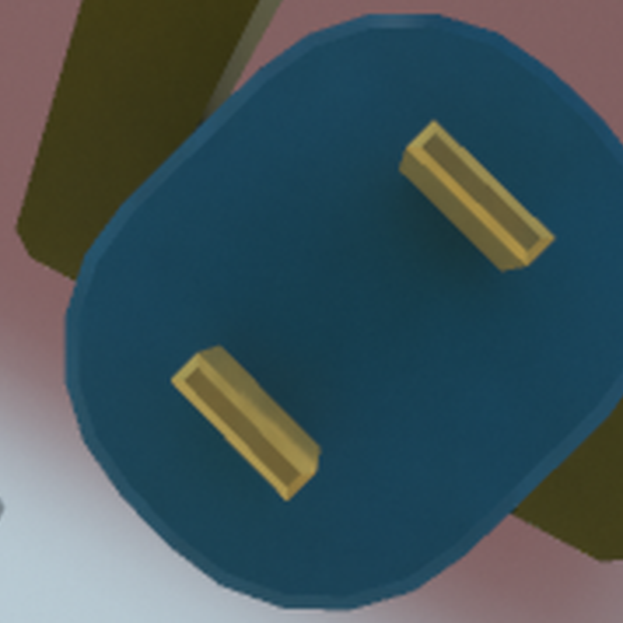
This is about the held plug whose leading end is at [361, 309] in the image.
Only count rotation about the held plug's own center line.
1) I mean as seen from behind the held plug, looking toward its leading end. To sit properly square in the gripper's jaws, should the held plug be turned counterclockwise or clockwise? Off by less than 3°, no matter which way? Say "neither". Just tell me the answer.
clockwise
